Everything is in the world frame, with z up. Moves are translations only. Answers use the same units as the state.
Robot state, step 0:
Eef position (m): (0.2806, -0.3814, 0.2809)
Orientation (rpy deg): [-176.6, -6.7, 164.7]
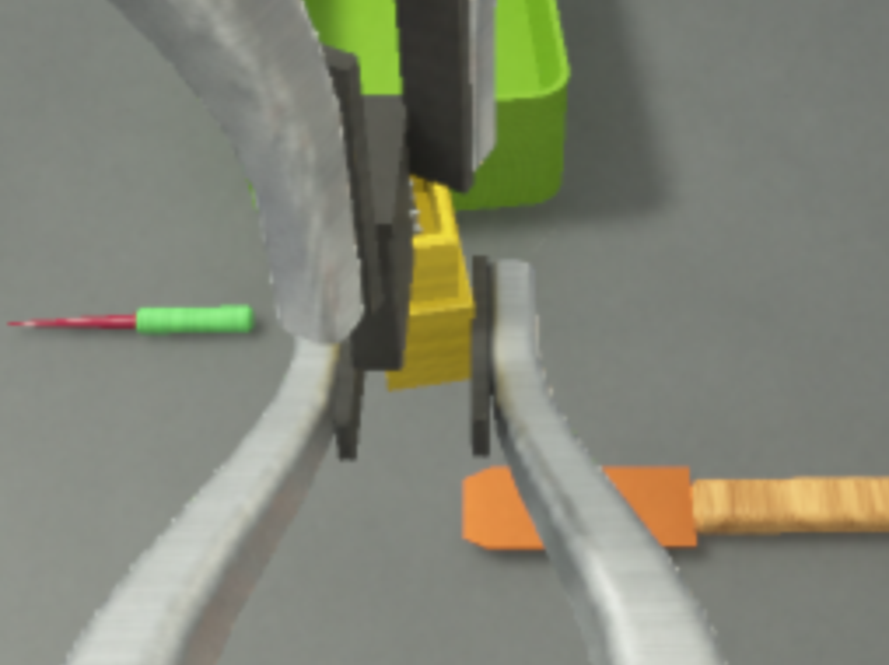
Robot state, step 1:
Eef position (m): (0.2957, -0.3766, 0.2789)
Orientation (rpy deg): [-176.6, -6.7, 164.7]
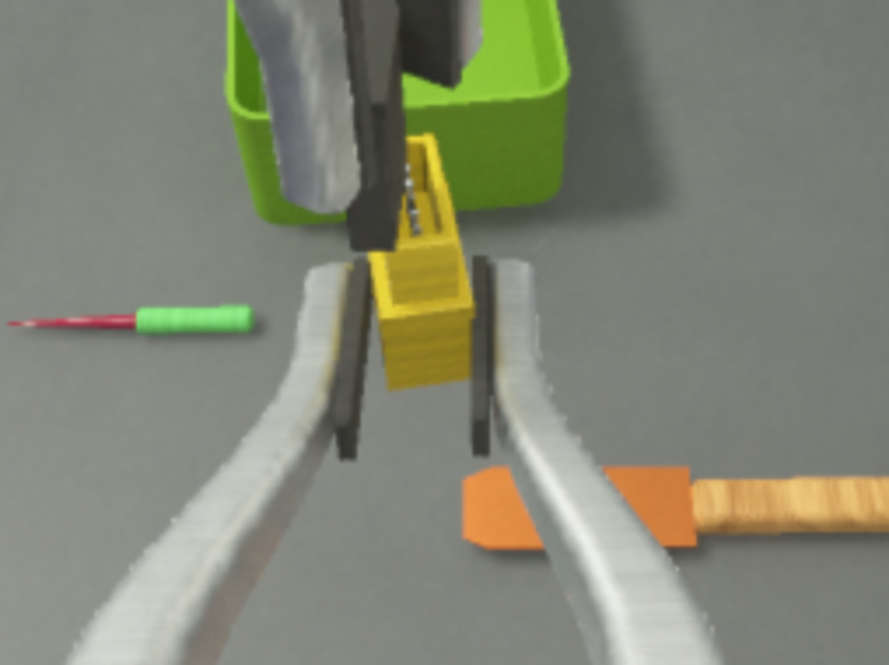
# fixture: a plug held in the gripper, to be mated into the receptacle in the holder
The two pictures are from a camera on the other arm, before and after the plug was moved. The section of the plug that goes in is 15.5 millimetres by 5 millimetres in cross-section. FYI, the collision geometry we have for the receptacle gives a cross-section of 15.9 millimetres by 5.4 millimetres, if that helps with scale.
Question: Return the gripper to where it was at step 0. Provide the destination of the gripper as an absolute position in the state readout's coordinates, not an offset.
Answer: (0.2806, -0.3814, 0.2809)
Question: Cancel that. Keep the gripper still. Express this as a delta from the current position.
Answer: (0.0000, 0.0000, 0.0000)
